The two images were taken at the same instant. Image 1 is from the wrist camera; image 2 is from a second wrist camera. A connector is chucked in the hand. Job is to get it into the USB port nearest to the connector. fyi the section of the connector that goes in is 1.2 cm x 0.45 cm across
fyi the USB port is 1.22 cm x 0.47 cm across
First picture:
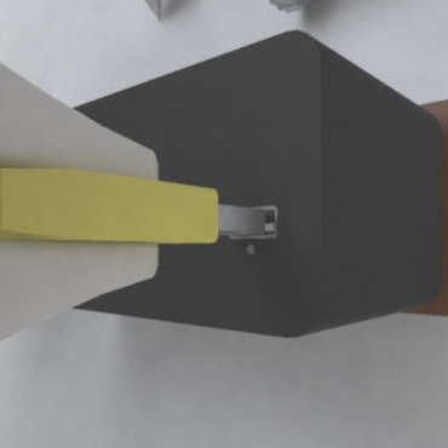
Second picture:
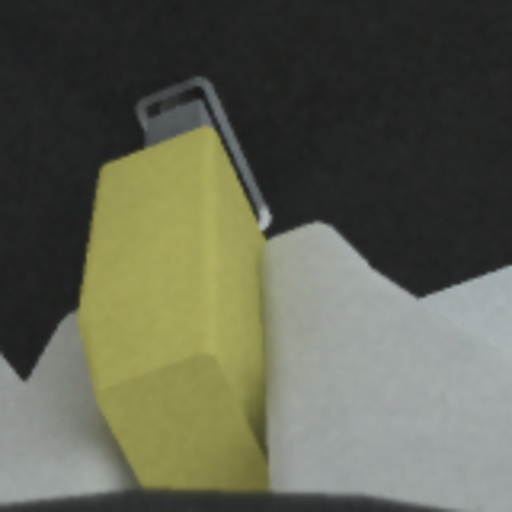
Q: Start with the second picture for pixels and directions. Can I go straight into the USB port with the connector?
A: Yes. It's lined up and straight, so push it straight in.
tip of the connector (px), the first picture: (243, 222)
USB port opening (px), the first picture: (252, 223)
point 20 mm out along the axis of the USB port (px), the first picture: (151, 215)
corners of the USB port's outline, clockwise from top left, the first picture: (231, 212), (274, 209), (274, 234), (231, 235)
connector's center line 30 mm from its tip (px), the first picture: (61, 208)
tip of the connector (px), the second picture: (204, 177)
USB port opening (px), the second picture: (204, 165)
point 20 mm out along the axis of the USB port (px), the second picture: (203, 290)
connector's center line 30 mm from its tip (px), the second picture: (203, 390)
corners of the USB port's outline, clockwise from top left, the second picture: (143, 107), (201, 84), (263, 221), (207, 242)
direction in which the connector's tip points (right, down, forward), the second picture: [0.00, -0.45, 0.89]
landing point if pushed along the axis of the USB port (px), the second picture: (204, 165)
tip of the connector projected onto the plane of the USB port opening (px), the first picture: (252, 223)
